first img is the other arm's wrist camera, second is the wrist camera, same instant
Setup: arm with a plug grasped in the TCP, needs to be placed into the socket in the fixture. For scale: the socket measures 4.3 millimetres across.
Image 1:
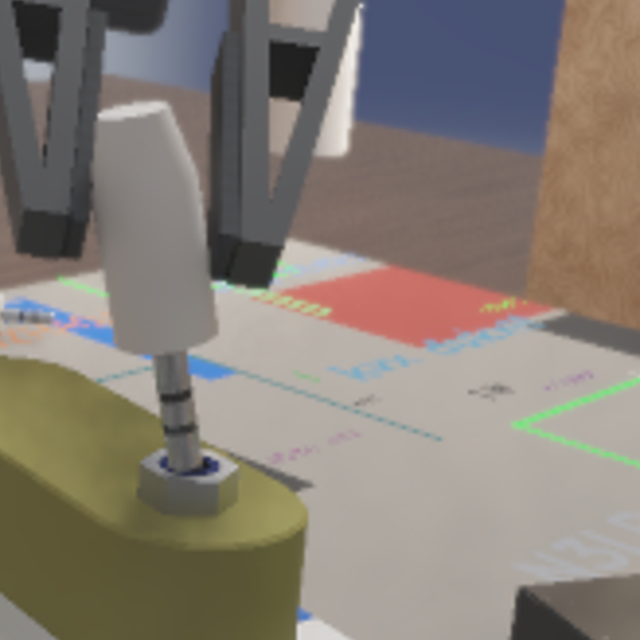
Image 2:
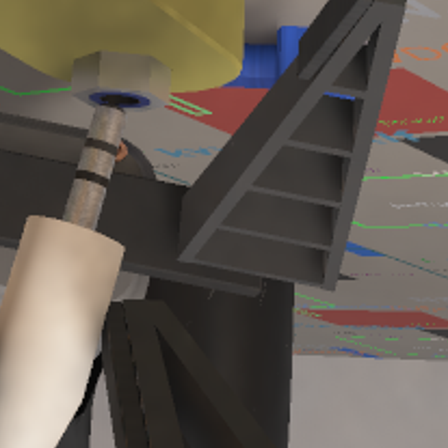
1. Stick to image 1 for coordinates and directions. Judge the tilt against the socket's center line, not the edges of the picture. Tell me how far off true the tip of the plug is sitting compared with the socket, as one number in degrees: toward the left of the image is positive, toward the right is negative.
-12°
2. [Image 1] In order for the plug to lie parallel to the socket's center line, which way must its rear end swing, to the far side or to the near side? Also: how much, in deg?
Far side, 2 degrees
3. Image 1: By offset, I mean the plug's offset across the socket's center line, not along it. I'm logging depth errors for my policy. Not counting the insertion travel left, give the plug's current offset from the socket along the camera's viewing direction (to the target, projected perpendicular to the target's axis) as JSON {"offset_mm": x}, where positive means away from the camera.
{"offset_mm": -2}
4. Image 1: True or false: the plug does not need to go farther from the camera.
False
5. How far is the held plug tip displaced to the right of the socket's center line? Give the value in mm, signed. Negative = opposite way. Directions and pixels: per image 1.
0
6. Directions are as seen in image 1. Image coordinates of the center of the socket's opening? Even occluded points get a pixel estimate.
[189, 464]
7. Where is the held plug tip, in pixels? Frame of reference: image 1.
[186, 467]
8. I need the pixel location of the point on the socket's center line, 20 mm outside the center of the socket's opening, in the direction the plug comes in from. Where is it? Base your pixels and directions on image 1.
[203, 275]
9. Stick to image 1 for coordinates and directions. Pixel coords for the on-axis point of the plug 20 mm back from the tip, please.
[158, 278]
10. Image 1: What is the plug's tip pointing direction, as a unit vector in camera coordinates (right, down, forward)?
[0.16, 0.93, 0.33]
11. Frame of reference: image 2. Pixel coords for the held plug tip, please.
[113, 107]
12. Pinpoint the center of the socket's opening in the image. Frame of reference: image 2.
[119, 99]
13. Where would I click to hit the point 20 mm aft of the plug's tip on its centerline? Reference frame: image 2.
[59, 290]
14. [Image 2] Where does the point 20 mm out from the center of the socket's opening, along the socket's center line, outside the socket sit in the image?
[106, 293]
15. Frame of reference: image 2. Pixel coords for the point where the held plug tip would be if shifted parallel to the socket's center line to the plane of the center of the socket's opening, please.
[113, 103]
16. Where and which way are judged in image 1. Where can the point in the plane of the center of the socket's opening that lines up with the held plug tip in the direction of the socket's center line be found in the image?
[186, 471]
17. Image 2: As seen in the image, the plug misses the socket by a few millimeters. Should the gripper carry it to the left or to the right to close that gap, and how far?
To the right, 1 mm
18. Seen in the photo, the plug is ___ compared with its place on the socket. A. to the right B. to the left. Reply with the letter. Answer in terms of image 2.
B
